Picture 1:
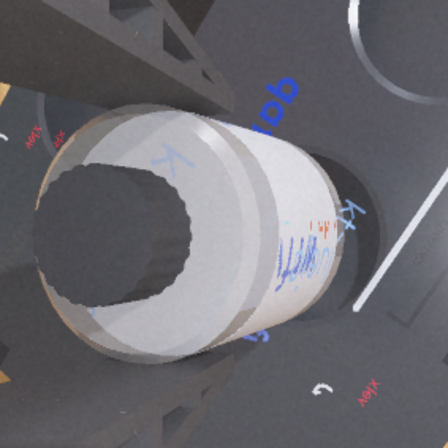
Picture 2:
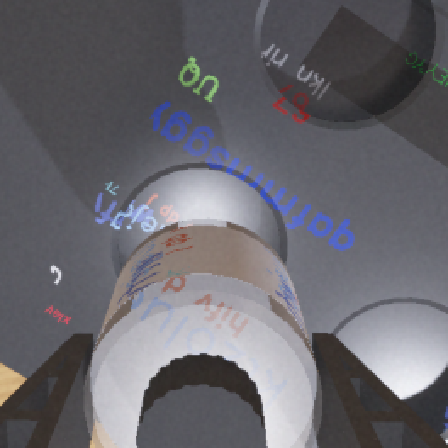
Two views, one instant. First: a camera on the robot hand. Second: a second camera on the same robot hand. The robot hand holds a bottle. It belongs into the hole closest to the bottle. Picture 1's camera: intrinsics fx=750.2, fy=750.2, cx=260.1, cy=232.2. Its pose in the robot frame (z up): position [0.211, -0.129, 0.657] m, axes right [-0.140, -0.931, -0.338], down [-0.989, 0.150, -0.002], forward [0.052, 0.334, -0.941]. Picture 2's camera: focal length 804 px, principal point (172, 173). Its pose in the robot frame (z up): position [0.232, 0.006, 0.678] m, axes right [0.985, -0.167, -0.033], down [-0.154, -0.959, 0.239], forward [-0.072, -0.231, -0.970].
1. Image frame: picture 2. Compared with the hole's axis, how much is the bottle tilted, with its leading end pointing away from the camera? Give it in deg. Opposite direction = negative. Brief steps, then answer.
If it were straight, the bottle would be seen about 23° from end-on
It's seen about 21° from end-on
Its back end leans 23 - 21 = 2° nearer to the camera, so its leading end points further from the camera
Final answer: +2
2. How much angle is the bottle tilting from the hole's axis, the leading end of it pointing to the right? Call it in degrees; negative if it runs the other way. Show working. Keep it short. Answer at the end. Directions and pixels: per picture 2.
Leading end at (204, 302)
50 mm back along its center line: (202, 401)
If it were straight, that would be at (206, 410)
The difference has a component of 3.7 px to the left
At about 5.49 px/mm, that's 3.7 / 5.49 = 0.7 mm
Its back end leans asin(0.7 / 50) = 1° that way, so its leading end points to the right
Final answer: +1
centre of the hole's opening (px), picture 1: (295, 236)
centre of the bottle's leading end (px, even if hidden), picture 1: (255, 231)
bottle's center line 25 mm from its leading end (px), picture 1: (207, 232)
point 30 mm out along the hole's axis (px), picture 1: (257, 237)
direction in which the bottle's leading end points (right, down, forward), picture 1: [0.37, -0.01, 0.93]
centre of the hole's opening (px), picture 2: (199, 248)
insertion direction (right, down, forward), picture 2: [0.03, -0.24, 0.97]
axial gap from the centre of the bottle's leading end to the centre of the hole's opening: 35.6 mm
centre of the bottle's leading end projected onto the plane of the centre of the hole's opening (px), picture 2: (203, 253)
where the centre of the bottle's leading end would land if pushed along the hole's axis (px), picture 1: (300, 231)
